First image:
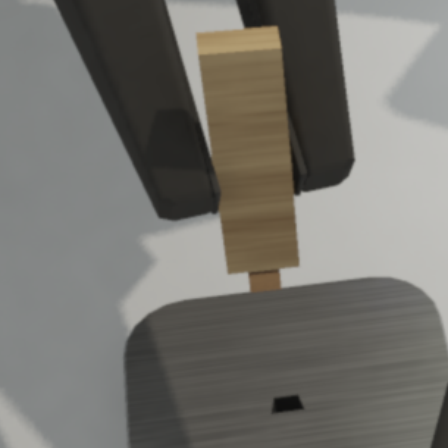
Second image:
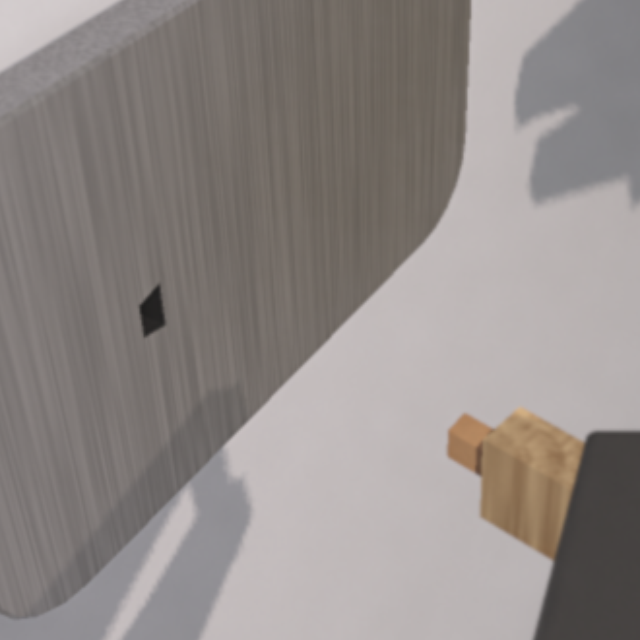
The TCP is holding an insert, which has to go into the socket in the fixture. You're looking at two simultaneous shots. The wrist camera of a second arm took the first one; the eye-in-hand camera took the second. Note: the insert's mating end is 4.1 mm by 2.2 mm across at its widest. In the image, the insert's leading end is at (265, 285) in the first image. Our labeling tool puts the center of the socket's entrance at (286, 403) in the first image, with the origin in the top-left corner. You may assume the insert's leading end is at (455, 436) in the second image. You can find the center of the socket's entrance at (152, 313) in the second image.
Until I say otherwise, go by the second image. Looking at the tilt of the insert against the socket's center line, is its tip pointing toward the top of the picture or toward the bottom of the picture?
Up

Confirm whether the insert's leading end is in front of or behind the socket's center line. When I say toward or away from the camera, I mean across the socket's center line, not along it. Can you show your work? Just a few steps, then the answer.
The second image: tip at (455, 436), socket at (152, 313)
The first image: tip at (265, 285), socket at (286, 403)
Let g be the gap along the axis, d the offset away from the second image's camera, and s the offset downward in the second image
s ≈ -0.3 mm
In the second image it looks 25.9 mm out along the axis: 0.85 g + 0.52 d = 25.9
In the first image it looks 15.8 mm out along the axis: 0.57 g - 0.54 d + 0.62 s = 15.8
Solving: g = 29.5 mm, d = 1.6 mm
=> Behind

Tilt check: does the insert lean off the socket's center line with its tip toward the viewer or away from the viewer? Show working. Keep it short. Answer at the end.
Tip at (455, 436)
10 mm back along its center line: (552, 492)
If it were straight, that would be at (562, 481)
The difference has a component of 3.6 px toward the viewer
At about 3.04 px/mm, that's 3.6 / 3.04 = 1.2 mm
Its rear end leans asin(1.2 / 10) = 7° that way, so its tip points away from the viewer
=> Away
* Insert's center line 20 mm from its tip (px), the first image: (251, 161)
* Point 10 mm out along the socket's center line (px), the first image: (282, 364)
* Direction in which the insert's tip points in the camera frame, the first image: [-0.04, 0.73, 0.68]
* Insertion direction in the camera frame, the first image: [-0.05, 0.61, 0.79]
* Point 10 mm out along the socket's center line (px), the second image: (248, 353)
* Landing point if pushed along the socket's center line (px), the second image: (162, 313)
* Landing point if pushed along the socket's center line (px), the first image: (281, 411)

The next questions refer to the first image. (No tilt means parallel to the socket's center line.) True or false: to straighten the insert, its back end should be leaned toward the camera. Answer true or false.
true

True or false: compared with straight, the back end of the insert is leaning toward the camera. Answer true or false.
false
